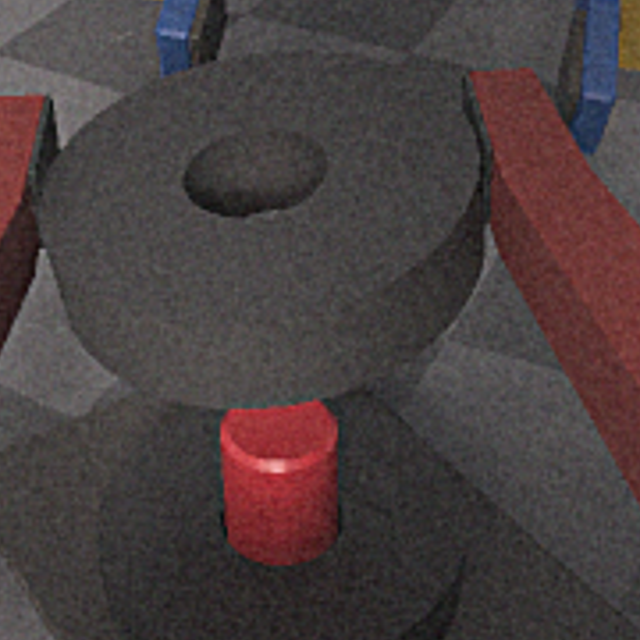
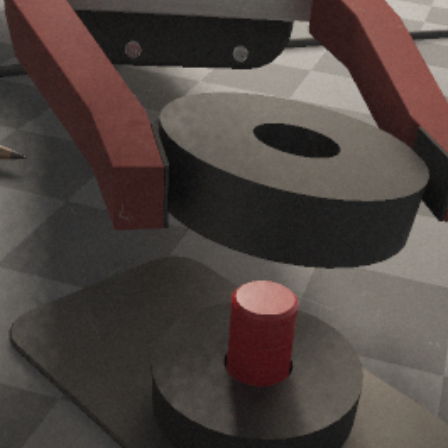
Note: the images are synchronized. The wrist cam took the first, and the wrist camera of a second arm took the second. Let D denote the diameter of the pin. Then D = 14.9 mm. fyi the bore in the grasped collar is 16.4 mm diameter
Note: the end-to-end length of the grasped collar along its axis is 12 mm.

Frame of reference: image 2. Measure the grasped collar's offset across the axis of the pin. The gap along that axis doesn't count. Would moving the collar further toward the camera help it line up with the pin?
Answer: No

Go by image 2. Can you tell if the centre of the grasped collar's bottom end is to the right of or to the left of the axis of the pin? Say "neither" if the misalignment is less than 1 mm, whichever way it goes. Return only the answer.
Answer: Right

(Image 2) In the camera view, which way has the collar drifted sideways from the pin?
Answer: To the right

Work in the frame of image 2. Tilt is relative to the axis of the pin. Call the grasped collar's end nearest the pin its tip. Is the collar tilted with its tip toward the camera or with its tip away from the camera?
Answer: It's tilted 4° with its tip toward the camera.

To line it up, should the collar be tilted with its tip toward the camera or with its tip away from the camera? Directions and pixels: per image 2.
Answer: Tilt it 4° with its tip away from the camera.

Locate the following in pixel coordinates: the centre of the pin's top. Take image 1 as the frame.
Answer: (278, 424)

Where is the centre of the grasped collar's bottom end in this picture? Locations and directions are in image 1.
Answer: (271, 254)

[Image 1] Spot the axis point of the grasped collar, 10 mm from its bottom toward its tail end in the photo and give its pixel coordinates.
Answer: (258, 188)

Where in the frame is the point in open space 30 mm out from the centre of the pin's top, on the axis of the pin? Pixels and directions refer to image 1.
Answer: (273, 239)

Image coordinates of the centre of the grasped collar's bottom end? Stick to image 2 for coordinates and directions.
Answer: (282, 203)

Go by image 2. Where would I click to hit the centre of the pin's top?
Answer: (265, 297)

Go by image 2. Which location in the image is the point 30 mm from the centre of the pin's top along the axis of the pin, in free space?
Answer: (279, 168)

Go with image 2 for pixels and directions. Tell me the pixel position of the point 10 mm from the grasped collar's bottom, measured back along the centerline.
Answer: (294, 153)

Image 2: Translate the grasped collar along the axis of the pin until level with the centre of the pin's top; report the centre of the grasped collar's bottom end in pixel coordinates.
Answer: (270, 307)

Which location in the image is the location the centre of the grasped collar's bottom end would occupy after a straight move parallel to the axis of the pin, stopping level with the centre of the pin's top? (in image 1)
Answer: (276, 402)

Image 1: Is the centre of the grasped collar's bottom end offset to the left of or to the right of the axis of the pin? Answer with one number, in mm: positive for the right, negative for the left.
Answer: -0.2
